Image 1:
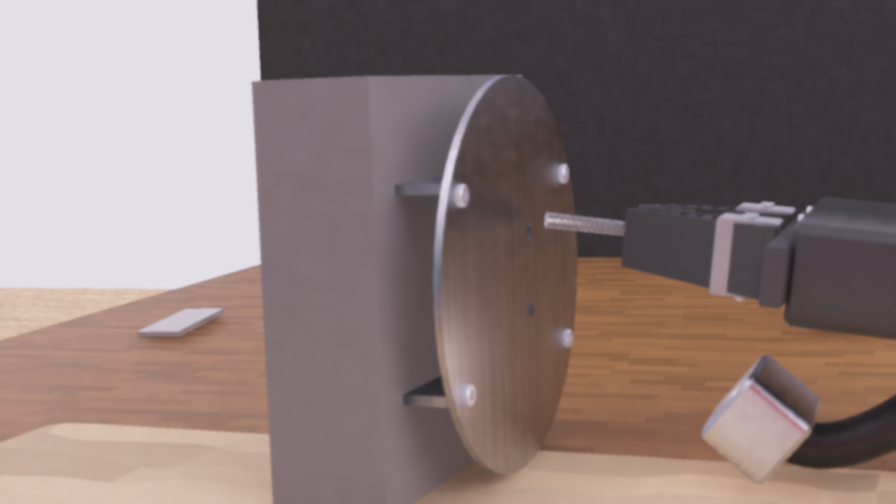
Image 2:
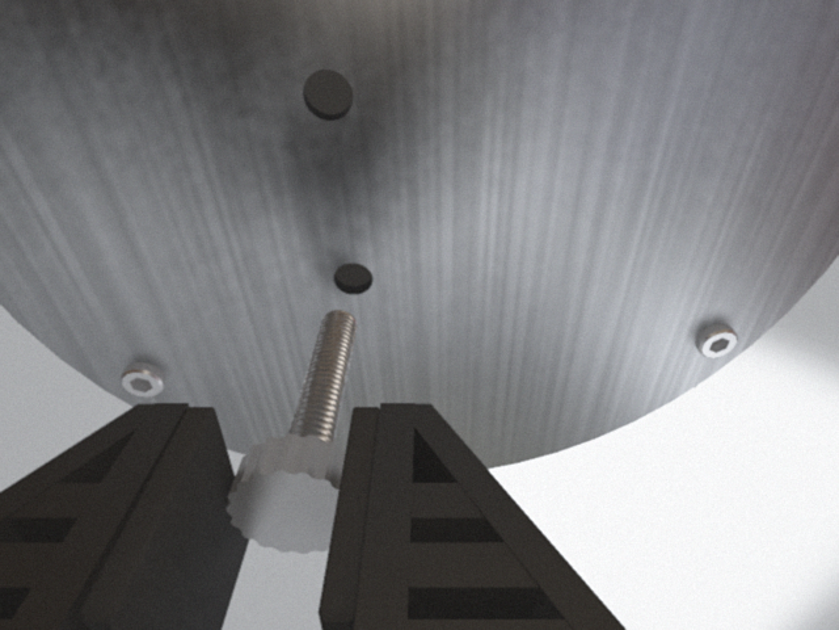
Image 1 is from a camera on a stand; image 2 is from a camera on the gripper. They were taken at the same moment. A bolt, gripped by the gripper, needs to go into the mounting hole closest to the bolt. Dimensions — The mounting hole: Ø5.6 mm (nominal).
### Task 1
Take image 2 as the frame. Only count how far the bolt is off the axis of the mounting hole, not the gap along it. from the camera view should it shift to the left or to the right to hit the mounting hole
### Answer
to the right

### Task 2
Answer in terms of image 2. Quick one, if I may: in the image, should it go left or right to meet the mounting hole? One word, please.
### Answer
right

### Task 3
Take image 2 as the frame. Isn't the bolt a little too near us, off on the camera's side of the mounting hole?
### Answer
No

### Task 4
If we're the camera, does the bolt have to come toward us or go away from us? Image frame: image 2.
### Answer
toward us

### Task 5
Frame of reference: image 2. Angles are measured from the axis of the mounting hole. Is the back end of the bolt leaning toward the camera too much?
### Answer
Yes

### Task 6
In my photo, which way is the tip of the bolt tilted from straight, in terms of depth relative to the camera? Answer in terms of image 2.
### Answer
Away from the camera

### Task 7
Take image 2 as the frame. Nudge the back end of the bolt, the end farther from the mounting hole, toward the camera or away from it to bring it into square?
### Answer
Away from it

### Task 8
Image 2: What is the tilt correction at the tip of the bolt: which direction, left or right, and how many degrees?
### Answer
Left, 5°

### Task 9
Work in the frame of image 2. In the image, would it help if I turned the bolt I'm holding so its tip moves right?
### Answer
No

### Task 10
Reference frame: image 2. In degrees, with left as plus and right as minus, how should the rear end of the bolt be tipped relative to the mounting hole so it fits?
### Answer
-5°
